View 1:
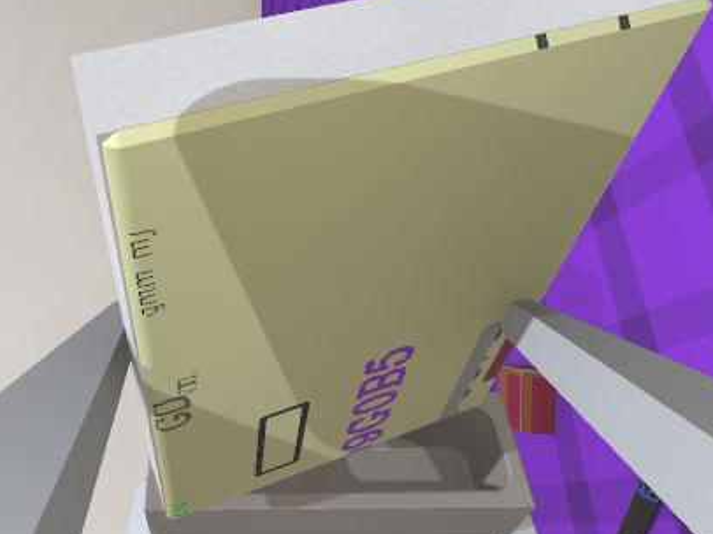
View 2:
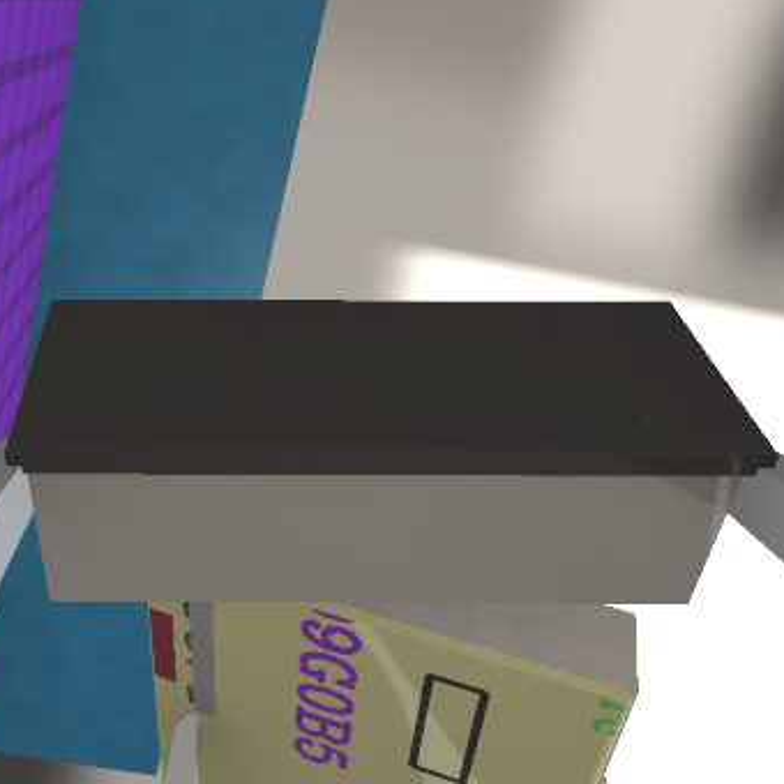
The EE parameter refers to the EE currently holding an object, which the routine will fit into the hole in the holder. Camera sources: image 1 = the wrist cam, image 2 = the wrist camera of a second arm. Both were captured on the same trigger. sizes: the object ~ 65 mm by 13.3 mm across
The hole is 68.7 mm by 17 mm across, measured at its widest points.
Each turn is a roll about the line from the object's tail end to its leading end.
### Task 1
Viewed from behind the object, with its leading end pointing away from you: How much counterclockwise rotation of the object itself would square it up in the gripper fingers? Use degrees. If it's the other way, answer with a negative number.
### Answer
-19

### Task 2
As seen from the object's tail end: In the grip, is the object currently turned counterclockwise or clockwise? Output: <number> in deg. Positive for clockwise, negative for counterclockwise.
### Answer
-19
